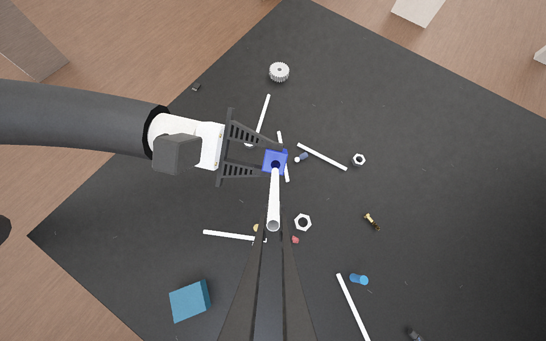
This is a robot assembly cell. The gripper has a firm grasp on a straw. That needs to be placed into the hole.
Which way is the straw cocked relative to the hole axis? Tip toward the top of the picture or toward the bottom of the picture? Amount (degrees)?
1 deg up
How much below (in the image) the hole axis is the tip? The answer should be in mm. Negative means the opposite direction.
6.9
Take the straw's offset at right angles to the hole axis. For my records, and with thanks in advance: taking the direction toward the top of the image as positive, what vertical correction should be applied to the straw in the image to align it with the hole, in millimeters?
+6.9 mm
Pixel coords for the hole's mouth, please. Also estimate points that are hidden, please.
(275,164)
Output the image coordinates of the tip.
(275,171)
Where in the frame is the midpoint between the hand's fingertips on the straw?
(273,208)
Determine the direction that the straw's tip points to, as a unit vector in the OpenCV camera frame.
[0.01, -0.24, 0.97]
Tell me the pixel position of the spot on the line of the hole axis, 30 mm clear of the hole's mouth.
(275,171)
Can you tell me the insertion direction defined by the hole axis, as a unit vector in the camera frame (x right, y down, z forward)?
[0.01, -0.23, 0.97]
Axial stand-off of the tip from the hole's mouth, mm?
Unclear when looking along the axis: about 0 to 18 mm. A side view would settle it.
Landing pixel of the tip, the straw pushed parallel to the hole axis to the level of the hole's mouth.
(275,170)
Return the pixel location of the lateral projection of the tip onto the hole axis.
(275,165)
